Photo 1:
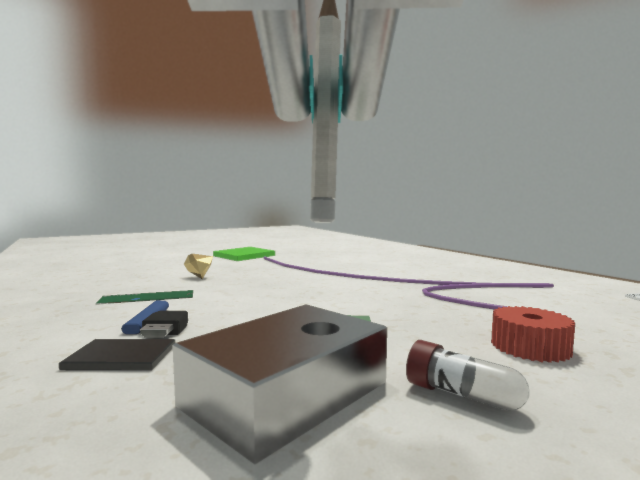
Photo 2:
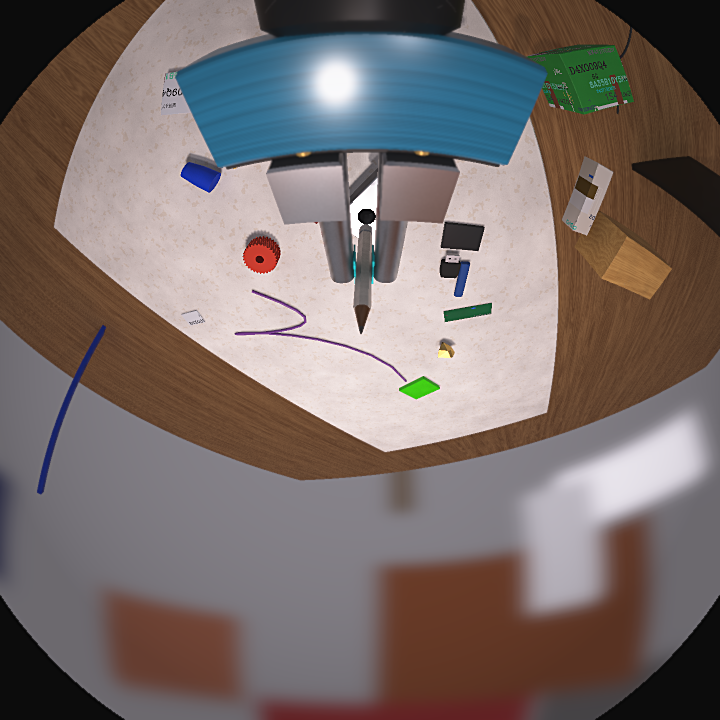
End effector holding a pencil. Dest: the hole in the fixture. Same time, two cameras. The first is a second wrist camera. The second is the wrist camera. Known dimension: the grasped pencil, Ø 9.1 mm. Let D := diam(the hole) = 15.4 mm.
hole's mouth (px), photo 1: x=320, y=328
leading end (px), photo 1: x=322, y=222
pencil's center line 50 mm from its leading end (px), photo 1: x=326, y=82
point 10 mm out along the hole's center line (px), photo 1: x=320, y=303
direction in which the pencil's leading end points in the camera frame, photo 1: [-0.03, 1.00, 0.01]
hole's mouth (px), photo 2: x=366, y=216
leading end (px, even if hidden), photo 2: x=365, y=228
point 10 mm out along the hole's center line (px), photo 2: x=366, y=221
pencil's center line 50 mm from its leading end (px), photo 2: x=363, y=278
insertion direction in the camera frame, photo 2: [0.02, -0.81, 0.58]
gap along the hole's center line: 43 mm
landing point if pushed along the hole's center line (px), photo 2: x=365, y=206
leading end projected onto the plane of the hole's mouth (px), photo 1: x=321, y=336

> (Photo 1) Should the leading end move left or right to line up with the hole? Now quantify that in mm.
left, 1 mm

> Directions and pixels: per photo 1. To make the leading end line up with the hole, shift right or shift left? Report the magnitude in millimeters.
left, 1 mm

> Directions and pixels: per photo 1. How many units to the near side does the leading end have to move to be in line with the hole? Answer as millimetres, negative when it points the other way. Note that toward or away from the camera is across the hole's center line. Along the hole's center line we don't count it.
-9

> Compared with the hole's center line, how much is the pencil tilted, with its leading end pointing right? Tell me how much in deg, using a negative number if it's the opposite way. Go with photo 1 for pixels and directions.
-2

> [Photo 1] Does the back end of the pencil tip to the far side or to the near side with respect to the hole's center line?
far side

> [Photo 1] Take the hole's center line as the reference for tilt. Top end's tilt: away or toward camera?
away

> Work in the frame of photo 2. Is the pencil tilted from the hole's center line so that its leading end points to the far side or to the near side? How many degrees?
near side, 7°

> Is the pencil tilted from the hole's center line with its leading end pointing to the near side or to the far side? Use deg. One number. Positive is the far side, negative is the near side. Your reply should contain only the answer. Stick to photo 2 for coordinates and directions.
-7

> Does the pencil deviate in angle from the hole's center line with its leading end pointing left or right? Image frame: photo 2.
right
